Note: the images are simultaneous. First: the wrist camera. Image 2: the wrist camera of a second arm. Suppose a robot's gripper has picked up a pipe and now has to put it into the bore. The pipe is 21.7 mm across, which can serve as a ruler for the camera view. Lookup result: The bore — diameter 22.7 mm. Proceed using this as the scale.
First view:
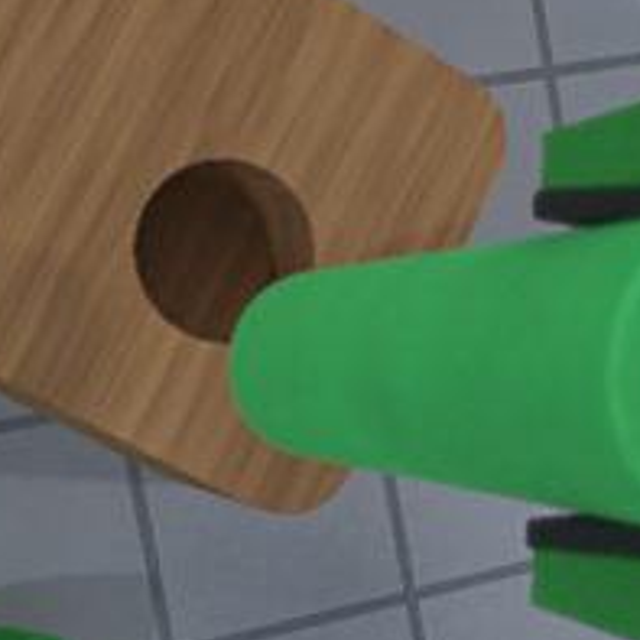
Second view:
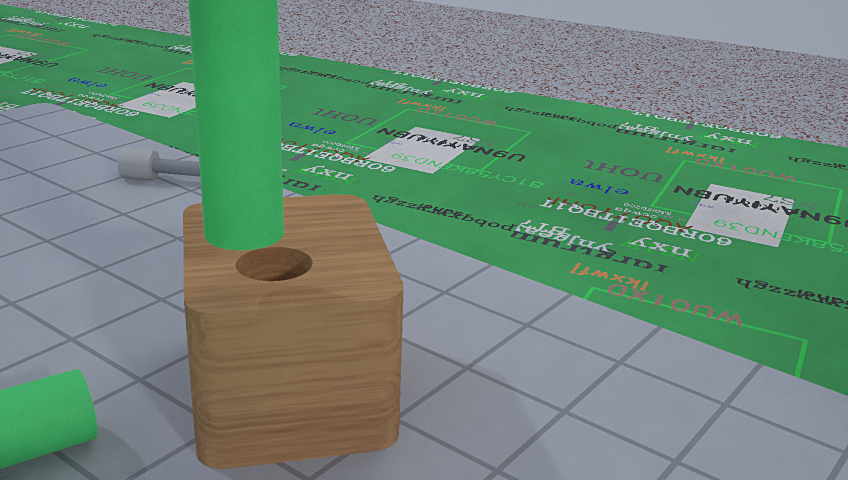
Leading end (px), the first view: (320, 364)
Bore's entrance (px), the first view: (226, 251)
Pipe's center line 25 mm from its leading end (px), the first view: (389, 366)
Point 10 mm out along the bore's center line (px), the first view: (245, 246)
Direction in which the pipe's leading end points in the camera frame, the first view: [-0.36, -0.03, 0.93]
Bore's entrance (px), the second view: (274, 263)
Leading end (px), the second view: (244, 233)
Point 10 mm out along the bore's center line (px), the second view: (273, 233)
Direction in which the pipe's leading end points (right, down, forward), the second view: [-0.04, 0.91, 0.42]
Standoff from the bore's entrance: 0.0164 m
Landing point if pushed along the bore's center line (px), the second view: (246, 285)
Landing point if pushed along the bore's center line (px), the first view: (283, 363)
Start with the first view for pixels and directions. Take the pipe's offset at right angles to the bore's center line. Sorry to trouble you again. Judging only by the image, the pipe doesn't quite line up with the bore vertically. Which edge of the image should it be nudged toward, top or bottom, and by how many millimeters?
Top, 13.8 mm
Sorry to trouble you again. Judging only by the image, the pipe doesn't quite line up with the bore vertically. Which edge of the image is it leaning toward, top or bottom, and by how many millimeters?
Bottom, 13.8 mm
